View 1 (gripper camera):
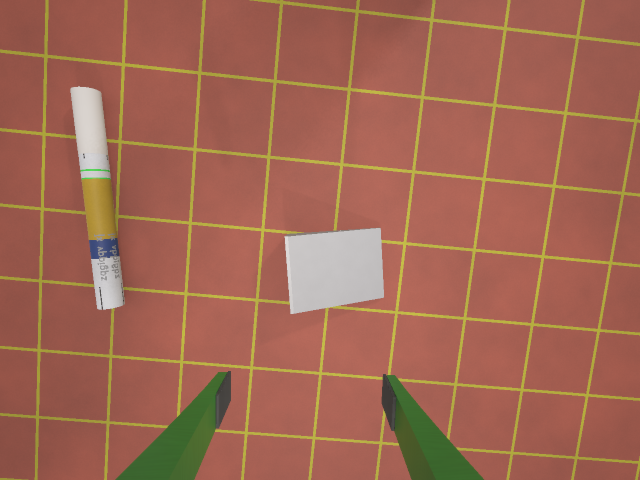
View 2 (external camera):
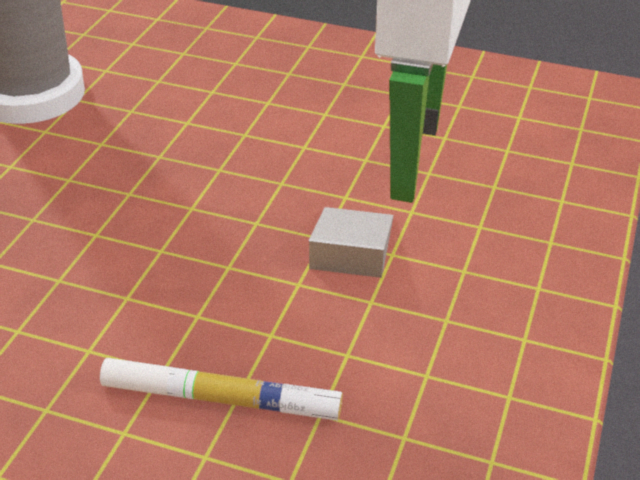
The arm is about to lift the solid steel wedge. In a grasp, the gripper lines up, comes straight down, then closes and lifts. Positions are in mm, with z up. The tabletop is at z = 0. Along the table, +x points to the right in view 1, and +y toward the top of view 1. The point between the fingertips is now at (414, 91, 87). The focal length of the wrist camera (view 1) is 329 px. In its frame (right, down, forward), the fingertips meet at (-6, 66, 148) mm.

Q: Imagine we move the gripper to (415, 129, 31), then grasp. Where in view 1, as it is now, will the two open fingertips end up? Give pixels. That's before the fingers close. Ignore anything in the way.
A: (252, 276) and (364, 279)

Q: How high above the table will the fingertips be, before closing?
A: 31 mm

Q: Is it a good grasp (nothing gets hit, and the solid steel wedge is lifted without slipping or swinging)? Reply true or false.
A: false
